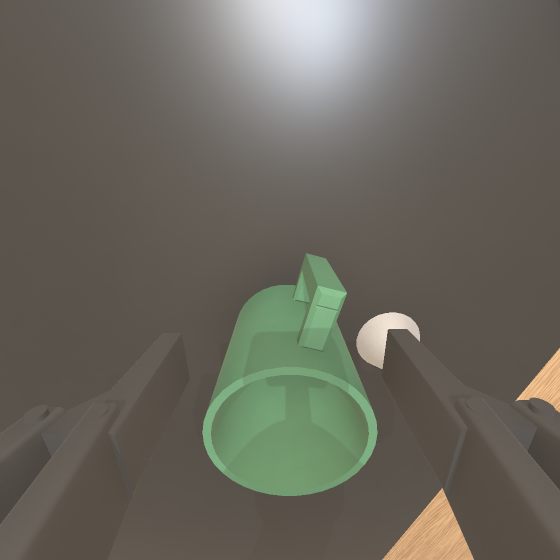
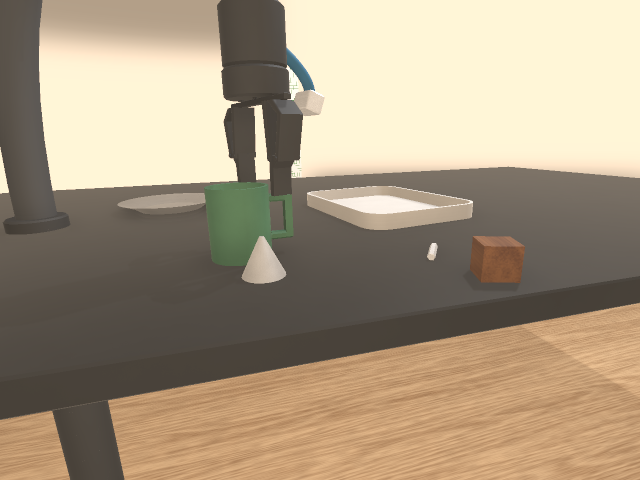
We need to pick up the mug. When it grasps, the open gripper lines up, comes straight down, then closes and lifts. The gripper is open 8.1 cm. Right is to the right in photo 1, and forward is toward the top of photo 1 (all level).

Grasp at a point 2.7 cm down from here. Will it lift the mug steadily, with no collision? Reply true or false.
true
